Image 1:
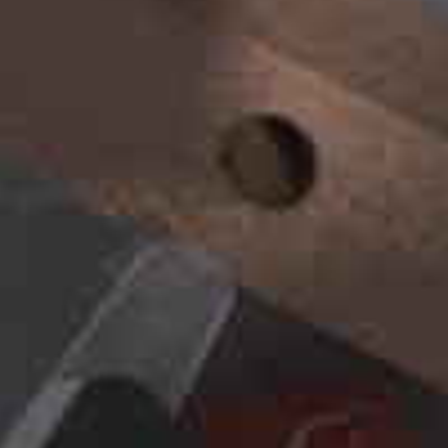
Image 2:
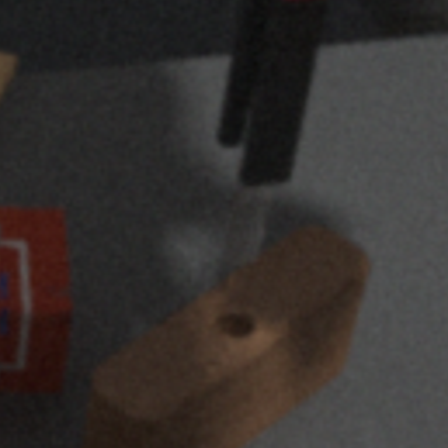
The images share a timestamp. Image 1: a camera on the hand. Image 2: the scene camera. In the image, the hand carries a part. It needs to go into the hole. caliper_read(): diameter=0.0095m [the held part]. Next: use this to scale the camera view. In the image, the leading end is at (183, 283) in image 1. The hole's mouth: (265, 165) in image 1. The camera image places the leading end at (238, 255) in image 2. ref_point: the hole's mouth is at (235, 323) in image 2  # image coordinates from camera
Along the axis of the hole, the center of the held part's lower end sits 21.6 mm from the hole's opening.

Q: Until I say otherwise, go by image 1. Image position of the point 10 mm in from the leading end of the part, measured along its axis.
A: (151, 334)

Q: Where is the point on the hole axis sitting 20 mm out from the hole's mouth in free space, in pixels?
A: (216, 244)

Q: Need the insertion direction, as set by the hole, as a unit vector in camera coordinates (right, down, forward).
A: [0.01, -0.38, 0.93]

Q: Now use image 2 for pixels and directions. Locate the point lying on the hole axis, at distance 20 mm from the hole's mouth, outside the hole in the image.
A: (247, 269)

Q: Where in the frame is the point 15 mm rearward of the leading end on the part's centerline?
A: (247, 212)

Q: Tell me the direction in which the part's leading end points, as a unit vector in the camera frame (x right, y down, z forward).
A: [-0.06, 0.71, 0.70]

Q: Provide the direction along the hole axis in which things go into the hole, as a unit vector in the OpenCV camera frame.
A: [-0.06, 0.71, 0.70]

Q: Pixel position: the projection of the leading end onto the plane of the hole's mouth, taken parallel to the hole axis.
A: (227, 314)

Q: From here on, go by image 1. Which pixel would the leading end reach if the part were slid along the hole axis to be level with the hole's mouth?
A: (239, 193)

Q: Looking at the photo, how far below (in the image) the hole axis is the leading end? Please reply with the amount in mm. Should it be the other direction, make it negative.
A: +3.0

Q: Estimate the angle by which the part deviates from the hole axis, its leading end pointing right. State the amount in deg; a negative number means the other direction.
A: 0

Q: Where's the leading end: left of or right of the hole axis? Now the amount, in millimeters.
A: 3.0 mm left
